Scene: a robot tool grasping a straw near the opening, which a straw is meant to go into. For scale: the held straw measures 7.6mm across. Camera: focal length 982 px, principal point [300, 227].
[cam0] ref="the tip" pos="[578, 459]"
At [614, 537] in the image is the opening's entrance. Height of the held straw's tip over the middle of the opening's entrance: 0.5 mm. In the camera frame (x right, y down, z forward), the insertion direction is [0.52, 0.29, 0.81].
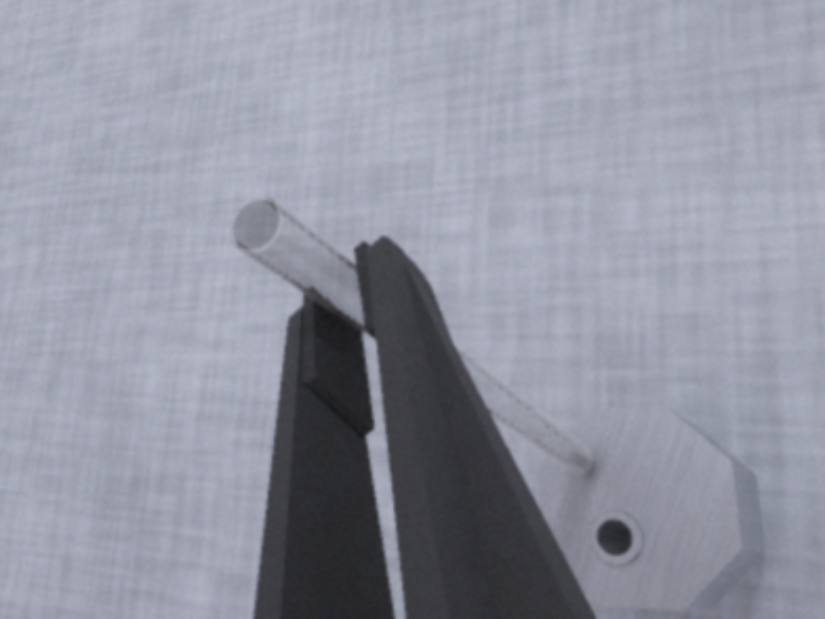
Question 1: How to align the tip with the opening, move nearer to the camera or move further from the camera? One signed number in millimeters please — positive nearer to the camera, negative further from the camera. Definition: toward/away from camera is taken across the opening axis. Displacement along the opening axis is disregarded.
11.8

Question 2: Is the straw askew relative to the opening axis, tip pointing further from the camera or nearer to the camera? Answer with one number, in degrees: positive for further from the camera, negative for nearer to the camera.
2

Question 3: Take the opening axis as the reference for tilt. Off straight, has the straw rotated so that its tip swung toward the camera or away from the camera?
Away from the camera
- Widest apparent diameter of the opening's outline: 38 px
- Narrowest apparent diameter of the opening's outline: 34 px
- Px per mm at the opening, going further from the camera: 4.1
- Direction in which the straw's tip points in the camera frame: [0.47, 0.37, 0.80]
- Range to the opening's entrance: 26.9 cm
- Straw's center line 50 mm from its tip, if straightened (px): [511, 437]
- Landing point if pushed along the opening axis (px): [579, 459]
